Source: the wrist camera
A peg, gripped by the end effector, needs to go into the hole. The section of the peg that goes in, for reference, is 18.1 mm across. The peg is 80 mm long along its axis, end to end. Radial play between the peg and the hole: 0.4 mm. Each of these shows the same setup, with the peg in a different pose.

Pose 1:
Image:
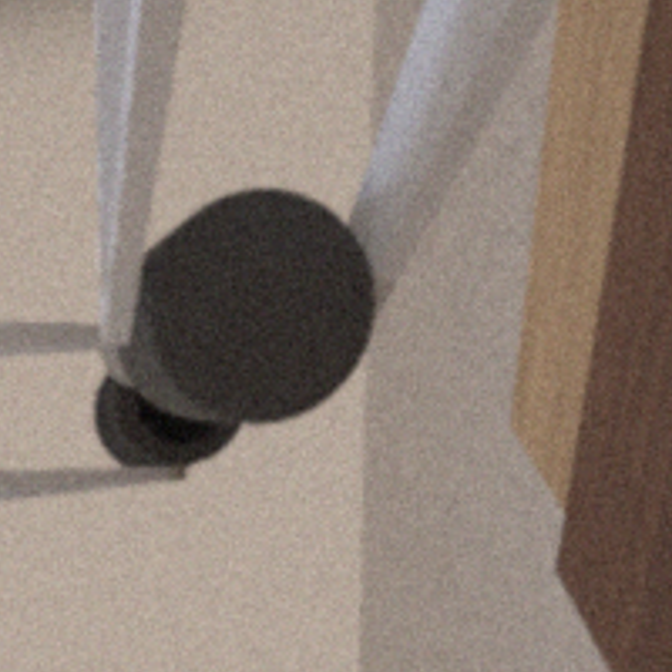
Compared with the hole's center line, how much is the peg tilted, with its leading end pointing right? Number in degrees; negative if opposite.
-2

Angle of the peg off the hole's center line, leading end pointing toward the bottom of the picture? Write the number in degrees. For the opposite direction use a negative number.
-6

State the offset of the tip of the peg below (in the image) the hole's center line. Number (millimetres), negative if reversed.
-10.7

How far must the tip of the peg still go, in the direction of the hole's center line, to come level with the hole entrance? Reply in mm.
Can't tell exactly from nearly end-on: roughly 0 to 16 mm. A look from the side would help.

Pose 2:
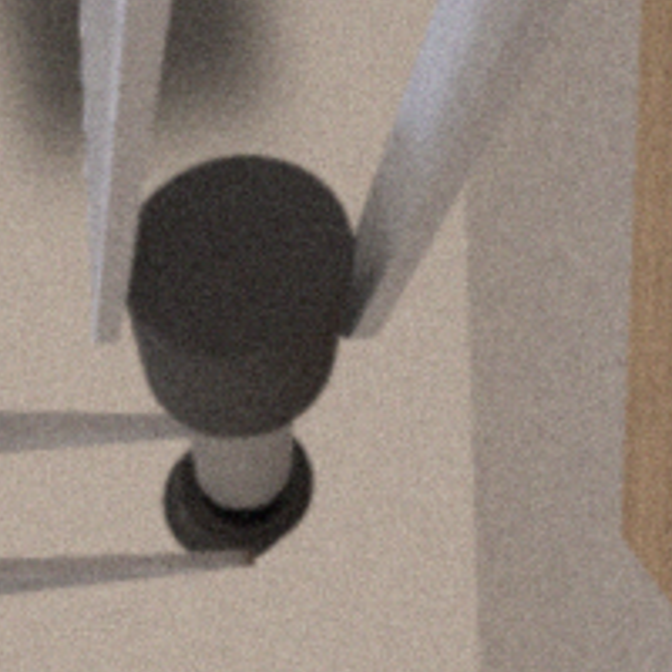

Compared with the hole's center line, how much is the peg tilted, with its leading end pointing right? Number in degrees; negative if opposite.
9

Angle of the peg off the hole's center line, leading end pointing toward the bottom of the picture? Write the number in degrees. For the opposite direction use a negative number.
10

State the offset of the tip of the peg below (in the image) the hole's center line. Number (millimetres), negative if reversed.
-2.4

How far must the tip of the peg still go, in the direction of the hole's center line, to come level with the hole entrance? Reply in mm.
Can't tell exactly from nearly end-on: roughly 0 to 20 mm. A look from the side would help.

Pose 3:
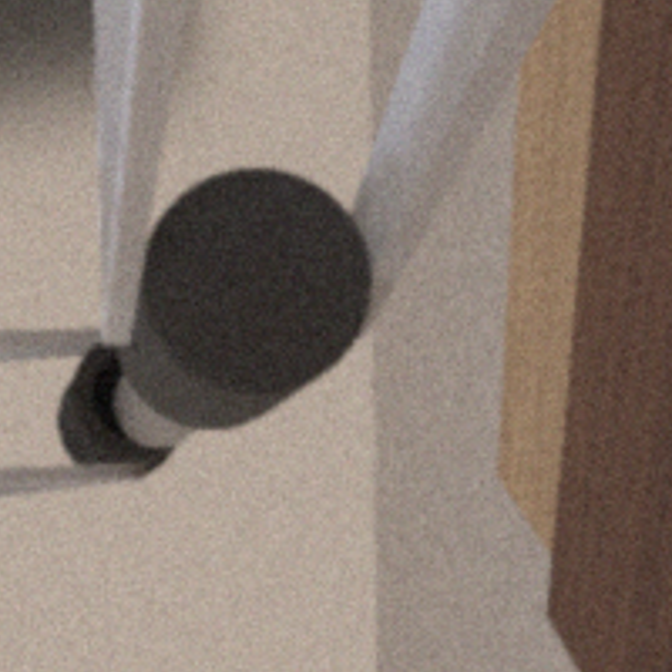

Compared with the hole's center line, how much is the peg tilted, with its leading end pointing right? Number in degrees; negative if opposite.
0

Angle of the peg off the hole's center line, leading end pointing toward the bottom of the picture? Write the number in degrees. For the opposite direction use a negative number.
0

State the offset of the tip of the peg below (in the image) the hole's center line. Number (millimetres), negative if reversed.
3.6

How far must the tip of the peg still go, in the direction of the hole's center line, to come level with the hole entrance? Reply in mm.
Can't tell exactly from nearly end-on: roughly 0 to 21 mm. A look from the side would help.

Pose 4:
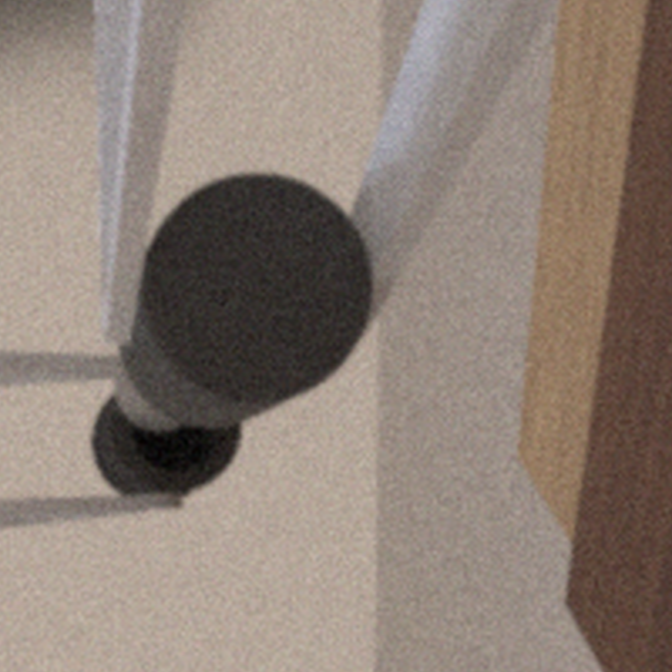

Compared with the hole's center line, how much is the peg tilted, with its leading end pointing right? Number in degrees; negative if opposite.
0

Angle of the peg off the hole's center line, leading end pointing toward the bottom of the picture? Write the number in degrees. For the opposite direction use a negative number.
0

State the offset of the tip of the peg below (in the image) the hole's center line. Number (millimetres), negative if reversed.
-7.6

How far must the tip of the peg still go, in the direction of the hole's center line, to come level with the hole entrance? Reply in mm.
Can't tell exactly from nearly end-on: roughly 0 to 17 mm. A look from the side would help.
